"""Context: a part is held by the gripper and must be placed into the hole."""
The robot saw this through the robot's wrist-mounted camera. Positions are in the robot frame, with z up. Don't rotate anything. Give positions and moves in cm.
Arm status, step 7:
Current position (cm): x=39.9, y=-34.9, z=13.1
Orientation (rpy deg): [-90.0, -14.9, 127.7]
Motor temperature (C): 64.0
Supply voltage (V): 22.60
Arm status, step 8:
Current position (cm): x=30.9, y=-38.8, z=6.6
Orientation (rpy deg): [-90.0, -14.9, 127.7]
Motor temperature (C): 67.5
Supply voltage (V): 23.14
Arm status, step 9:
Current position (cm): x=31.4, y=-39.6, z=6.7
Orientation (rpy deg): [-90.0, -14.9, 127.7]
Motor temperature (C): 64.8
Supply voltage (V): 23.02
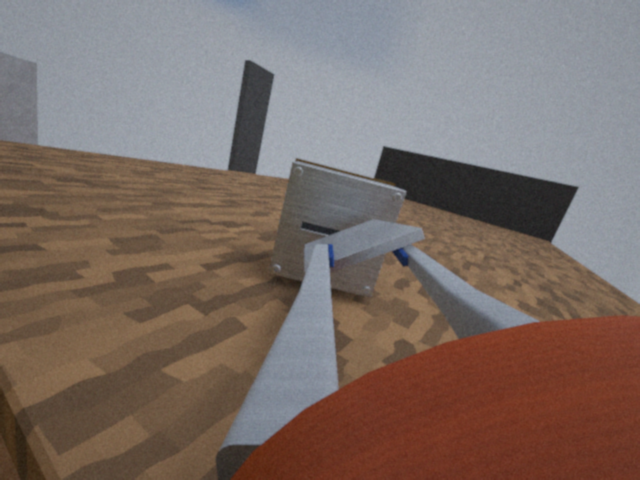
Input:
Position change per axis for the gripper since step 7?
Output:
x=-8.5, y=-4.7, z=-6.4
